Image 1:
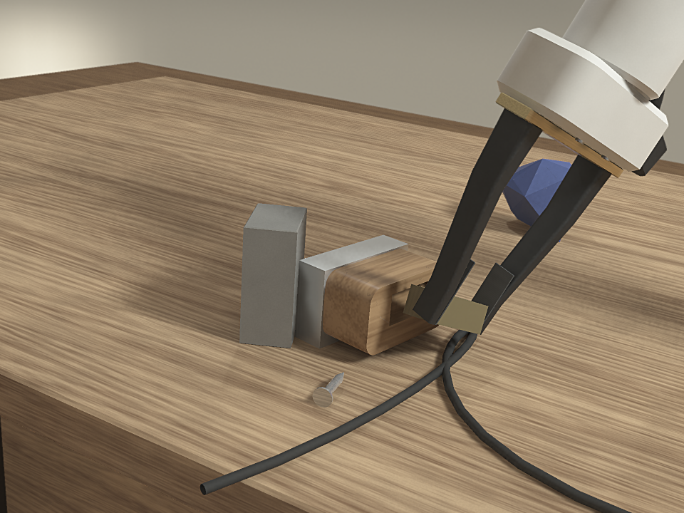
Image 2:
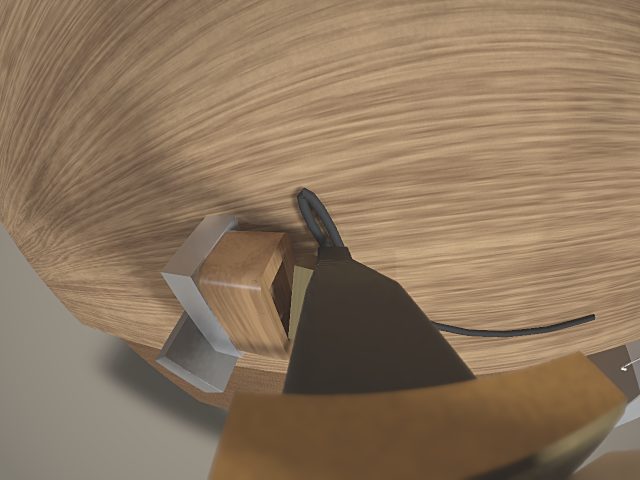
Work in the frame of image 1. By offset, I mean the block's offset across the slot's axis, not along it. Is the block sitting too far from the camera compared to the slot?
Yes

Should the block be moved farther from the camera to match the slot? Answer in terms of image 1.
No

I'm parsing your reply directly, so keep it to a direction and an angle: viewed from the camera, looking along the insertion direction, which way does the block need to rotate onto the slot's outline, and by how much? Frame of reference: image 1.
counterclockwise 22.9°

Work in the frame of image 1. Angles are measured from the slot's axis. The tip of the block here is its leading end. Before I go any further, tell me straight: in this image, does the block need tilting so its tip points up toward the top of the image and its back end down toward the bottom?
Yes

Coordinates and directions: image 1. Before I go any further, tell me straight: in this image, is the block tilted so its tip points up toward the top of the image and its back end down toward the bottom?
No

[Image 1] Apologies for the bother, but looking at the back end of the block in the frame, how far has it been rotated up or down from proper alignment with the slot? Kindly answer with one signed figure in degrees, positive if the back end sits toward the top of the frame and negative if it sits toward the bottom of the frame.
+3.3°

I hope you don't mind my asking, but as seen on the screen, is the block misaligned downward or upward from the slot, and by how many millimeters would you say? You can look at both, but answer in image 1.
Upward, 1.4 mm

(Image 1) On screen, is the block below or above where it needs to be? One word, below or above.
above

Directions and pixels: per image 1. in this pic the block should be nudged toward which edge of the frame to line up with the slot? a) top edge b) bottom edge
b

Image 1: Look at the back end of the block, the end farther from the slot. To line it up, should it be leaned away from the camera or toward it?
Away
